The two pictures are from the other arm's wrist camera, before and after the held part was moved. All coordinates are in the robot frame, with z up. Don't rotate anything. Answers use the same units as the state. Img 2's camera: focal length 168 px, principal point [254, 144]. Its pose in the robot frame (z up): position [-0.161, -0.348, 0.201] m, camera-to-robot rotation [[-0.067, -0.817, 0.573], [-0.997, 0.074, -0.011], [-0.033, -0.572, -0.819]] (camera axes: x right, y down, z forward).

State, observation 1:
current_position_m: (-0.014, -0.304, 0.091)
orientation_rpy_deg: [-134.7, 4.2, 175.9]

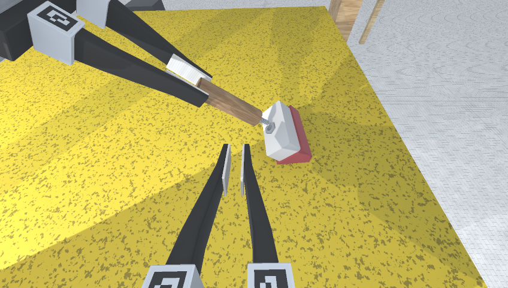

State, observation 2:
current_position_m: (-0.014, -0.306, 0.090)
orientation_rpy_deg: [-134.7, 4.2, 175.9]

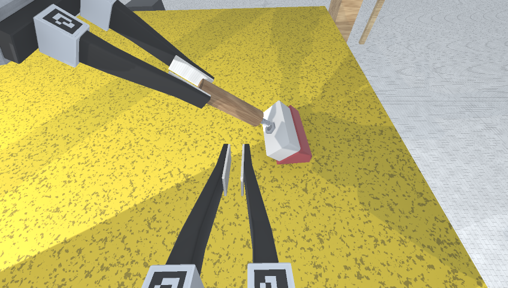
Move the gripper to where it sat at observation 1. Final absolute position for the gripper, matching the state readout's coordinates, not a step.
(-0.014, -0.304, 0.091)
